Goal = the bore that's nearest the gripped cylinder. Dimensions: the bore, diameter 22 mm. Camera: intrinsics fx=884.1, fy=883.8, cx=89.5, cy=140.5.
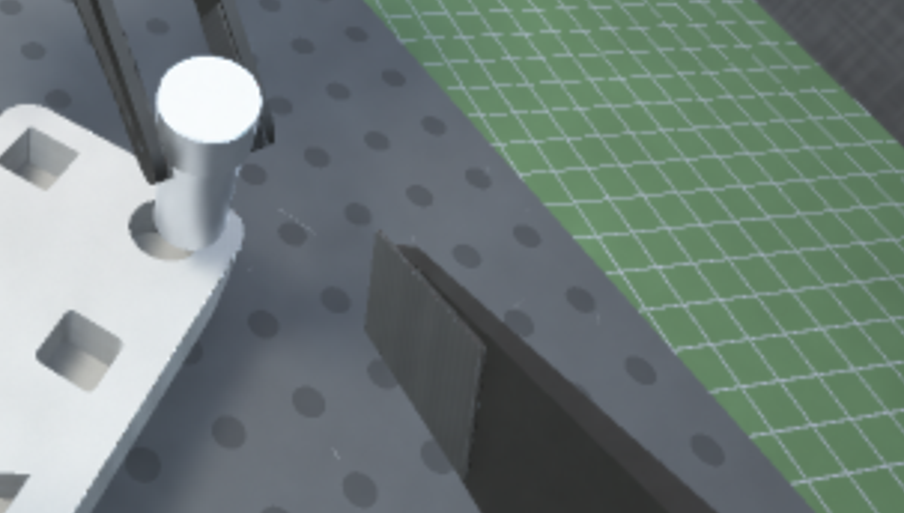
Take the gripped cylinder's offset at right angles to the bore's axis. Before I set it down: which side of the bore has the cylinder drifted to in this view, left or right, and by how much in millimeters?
Right, 5.5 millimeters
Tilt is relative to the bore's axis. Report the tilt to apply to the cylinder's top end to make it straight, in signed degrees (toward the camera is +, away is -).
-11°
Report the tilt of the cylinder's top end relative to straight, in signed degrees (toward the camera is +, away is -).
+11°
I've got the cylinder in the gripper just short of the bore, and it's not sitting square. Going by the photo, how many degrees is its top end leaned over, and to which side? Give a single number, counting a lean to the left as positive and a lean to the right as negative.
4°
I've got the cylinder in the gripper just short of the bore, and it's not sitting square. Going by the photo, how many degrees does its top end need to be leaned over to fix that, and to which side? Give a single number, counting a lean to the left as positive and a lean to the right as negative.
-4°
